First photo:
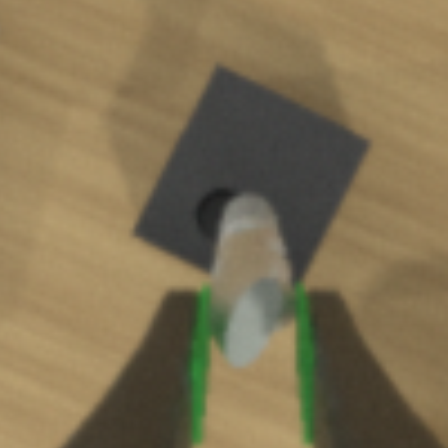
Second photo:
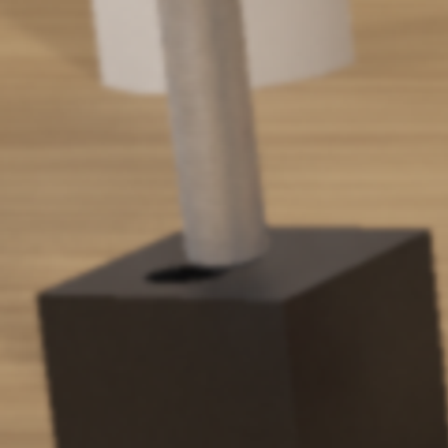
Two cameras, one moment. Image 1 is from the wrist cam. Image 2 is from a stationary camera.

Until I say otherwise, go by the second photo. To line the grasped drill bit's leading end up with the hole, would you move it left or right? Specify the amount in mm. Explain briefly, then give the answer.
Bottom at (228, 258), hole at (186, 273)
Gap along the axis ≈ 1.5 mm
Pushed straight in, it lands at (230, 272)
Its miss has a component of 43.1 px right
Scale that way ≈ 9.13 px/mm
Offset = 43.1 / 9.13 = 4.7 mm
So: left, 4.7 mm

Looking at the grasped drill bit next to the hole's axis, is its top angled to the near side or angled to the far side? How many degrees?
near side, 7°

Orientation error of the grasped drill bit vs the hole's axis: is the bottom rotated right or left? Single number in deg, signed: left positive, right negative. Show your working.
Bottom at (228, 258)
20 mm back along its center line: (208, 84)
If it were straight, that would be at (208, 79)
The difference has a component of 0.6 px left
At about 9.27 px/mm, that's 0.6 / 9.27 = 0.1 mm
Its top leans asin(0.1 / 20) = 0° that way
So: 0

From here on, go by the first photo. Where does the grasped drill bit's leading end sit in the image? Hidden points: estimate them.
(249, 220)

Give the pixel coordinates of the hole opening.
(222, 215)

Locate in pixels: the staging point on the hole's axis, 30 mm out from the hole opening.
(217, 208)

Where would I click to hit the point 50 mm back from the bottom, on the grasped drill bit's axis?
(250, 253)

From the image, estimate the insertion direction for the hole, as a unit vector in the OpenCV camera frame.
[0.00, 0.04, 1.00]

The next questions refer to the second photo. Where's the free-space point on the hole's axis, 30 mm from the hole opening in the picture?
(155, 3)

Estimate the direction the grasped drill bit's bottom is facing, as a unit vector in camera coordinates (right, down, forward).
[0.06, 0.91, 0.41]

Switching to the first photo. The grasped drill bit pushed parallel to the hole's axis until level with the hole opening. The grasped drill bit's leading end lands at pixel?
(249, 220)
